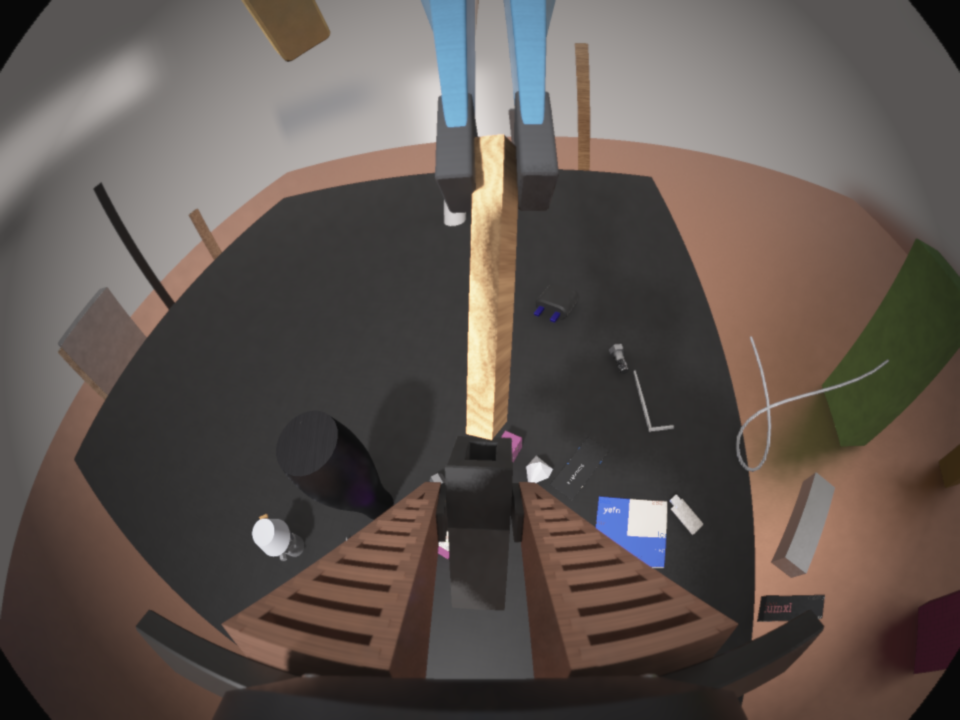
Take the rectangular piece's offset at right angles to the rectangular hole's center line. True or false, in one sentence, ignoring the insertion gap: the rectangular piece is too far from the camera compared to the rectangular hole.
False, it is not too far from the camera.
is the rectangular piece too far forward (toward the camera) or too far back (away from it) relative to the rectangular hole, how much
too far forward, 2 mm
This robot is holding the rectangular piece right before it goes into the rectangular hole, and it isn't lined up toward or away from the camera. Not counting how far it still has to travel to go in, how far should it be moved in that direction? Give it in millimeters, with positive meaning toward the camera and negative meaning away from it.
-2 mm
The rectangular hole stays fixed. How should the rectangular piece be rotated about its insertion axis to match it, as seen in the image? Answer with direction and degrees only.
counterclockwise 19 degrees
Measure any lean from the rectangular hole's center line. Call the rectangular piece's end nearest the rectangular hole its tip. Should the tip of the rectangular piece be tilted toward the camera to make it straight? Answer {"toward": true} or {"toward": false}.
{"toward": true}
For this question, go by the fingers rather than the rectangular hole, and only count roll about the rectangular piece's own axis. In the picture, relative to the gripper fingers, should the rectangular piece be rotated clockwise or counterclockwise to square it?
It should be rotated counterclockwise.
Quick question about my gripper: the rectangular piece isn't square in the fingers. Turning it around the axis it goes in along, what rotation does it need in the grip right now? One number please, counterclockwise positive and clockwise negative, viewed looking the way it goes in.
19°
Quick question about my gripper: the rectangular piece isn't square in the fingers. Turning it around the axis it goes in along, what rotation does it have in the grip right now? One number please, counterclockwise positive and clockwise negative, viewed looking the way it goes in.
-19°
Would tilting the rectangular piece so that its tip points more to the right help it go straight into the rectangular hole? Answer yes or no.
yes
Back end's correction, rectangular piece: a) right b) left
b
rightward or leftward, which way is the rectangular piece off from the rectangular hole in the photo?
rightward
